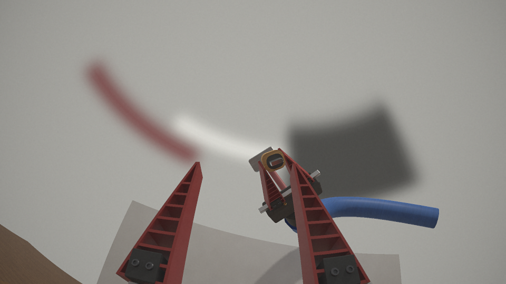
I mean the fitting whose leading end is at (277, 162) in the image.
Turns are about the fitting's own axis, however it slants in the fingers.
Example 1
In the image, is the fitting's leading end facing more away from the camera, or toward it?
toward
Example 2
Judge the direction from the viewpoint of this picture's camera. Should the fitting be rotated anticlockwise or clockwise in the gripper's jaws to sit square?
anticlockwise
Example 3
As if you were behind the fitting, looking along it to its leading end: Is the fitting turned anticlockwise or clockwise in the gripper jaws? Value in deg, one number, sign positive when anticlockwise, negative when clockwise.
12
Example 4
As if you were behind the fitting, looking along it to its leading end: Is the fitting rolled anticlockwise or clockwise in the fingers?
anticlockwise
